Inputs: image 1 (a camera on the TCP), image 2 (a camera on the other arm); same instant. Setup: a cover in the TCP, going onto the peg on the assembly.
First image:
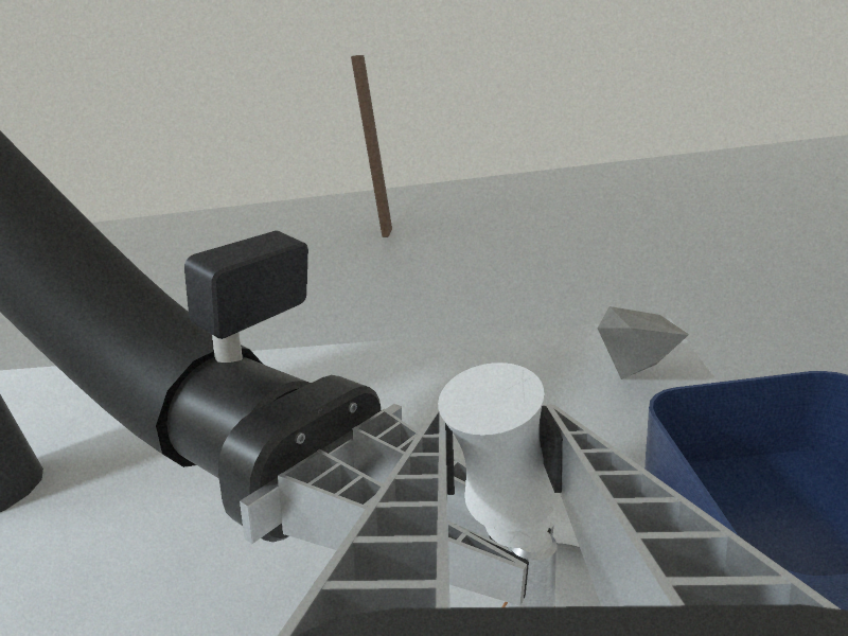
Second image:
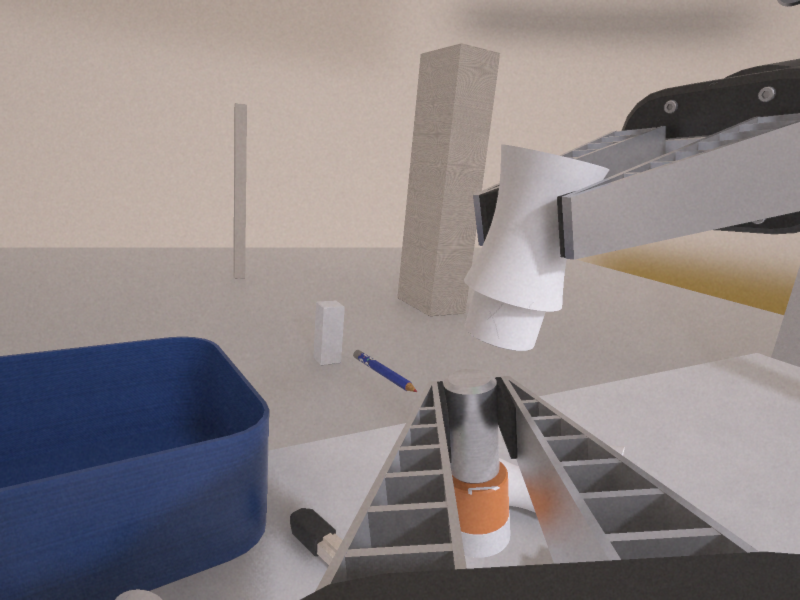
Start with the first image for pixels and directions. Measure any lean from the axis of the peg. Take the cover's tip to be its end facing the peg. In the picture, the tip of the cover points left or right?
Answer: right
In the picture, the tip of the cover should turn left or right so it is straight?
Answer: left
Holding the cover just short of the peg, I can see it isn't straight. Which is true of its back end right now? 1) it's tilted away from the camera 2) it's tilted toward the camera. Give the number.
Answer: 2
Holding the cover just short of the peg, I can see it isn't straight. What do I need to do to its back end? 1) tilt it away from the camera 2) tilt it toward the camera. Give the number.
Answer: 1
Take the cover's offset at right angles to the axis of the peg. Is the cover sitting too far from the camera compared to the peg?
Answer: No
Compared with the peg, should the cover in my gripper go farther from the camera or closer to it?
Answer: It should go farther from the camera.
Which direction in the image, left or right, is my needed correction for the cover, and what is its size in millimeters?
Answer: Right, 5.4 mm
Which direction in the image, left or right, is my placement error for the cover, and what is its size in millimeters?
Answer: Left, 5.4 mm
